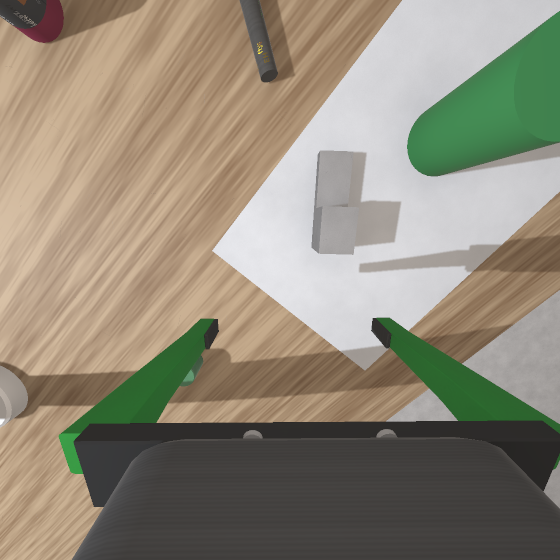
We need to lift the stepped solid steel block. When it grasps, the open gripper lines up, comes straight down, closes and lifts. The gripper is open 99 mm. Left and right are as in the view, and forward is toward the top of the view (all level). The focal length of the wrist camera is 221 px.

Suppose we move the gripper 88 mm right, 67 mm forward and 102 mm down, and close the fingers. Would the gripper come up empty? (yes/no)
yes
